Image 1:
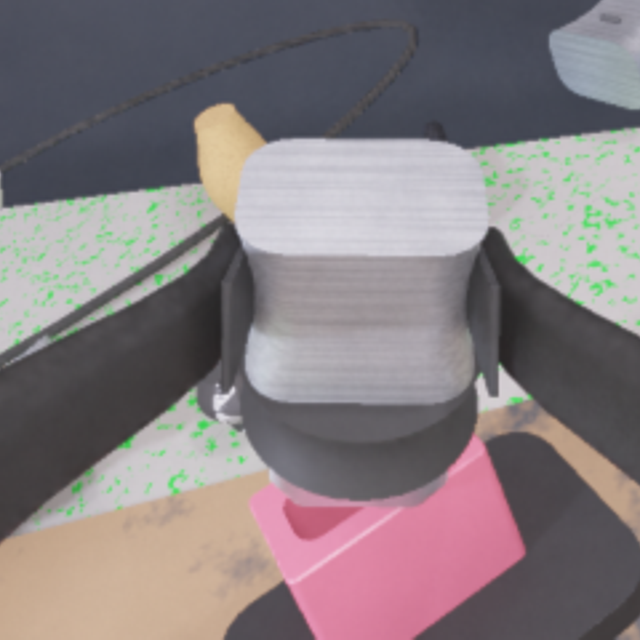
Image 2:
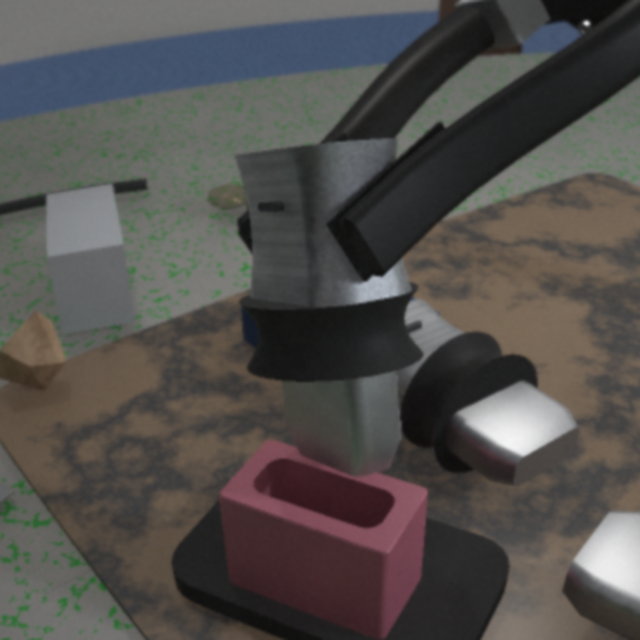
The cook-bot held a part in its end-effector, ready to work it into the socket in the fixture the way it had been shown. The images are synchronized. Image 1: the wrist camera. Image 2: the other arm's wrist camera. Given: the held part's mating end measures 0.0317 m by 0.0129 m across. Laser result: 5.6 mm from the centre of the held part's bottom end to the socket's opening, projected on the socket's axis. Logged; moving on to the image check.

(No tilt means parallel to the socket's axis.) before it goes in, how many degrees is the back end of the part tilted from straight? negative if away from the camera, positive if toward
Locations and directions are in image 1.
+14.9°
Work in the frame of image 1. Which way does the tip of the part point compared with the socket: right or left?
Left
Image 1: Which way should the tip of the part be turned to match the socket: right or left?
Right
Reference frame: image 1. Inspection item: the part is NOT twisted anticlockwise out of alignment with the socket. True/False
True
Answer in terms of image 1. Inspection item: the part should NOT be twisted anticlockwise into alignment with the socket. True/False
False
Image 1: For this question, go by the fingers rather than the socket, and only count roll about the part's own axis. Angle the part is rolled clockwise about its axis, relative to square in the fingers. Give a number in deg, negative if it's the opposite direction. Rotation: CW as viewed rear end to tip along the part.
0.0
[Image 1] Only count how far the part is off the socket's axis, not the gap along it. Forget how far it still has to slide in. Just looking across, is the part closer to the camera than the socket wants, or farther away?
closer
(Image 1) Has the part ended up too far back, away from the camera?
No
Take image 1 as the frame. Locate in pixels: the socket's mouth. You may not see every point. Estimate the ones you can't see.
(364, 473)
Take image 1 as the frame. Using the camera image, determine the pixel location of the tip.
(358, 480)
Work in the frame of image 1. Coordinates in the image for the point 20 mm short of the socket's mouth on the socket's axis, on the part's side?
(328, 396)
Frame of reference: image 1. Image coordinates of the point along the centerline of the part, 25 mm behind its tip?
(359, 389)
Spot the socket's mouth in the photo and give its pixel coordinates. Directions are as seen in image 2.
(323, 491)
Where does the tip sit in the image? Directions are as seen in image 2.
(343, 459)
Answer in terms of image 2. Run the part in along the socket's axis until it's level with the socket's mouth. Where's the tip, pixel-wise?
(343, 478)
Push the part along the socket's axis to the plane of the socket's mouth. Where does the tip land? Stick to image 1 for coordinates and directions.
(368, 501)
